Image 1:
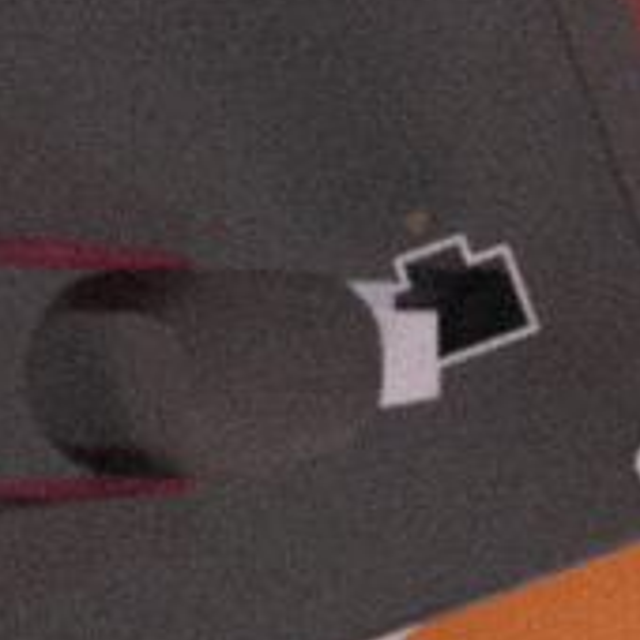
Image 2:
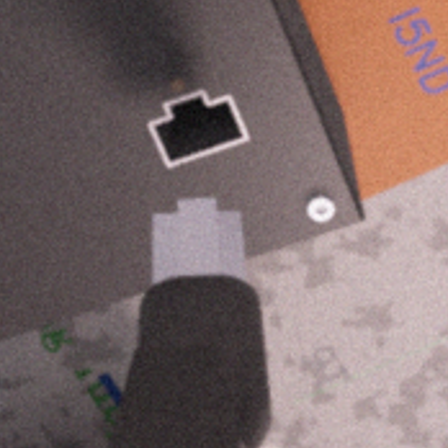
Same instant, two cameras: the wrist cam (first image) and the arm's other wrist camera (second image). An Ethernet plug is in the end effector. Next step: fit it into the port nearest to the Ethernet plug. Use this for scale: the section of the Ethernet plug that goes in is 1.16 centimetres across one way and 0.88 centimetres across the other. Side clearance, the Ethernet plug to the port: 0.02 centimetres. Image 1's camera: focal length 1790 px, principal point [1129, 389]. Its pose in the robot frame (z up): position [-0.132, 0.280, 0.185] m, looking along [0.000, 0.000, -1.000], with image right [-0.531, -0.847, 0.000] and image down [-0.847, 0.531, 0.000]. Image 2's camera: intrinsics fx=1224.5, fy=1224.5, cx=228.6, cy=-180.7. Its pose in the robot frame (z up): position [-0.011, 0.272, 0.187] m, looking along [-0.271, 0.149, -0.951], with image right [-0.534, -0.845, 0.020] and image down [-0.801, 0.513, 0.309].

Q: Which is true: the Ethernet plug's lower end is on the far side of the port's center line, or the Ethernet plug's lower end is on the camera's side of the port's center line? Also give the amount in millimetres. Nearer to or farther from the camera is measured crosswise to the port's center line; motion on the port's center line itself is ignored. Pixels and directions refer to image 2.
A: Far side, 4.0 mm
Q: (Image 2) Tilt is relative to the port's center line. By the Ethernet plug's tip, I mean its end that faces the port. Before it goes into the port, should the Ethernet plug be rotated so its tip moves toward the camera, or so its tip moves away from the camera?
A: It should be rotated so its tip moves away from the camera.
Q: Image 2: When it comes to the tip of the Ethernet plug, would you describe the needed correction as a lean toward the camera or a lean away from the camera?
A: Away
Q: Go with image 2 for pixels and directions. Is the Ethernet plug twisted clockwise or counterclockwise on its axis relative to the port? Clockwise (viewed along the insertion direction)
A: Clockwise
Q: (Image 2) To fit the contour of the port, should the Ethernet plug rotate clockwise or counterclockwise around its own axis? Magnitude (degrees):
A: Counterclockwise, 21 deg
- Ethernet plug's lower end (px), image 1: [362, 353]
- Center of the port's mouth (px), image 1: [453, 312]
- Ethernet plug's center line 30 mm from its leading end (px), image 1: [166, 373]
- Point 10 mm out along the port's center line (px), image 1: [407, 307]
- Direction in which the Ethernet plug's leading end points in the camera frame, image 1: [-0.03, -0.06, 1.00]
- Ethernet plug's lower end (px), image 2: [197, 230]
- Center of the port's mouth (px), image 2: [198, 131]
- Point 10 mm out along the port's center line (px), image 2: [198, 170]
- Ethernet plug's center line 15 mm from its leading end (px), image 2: [200, 312]
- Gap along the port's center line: 18.2 mm
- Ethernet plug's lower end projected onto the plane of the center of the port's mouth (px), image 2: [197, 154]
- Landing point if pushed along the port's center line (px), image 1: [451, 358]
